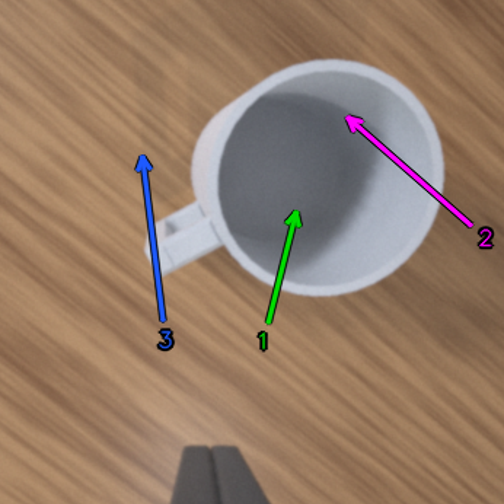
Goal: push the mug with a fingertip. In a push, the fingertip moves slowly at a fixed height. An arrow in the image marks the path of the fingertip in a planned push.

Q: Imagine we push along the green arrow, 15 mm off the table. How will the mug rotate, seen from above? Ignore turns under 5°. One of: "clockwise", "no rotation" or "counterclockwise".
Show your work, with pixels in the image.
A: The push goes from [268, 322] to [296, 212].
In the image, it goes mostly up.
The center of mass is at [274, 181]. Projected to the push's height, it's at [262, 178].
The push's line passes right of the center of mass.
Pushing up, right of the center of mass, turns it counterclockwise.
Answer: counterclockwise
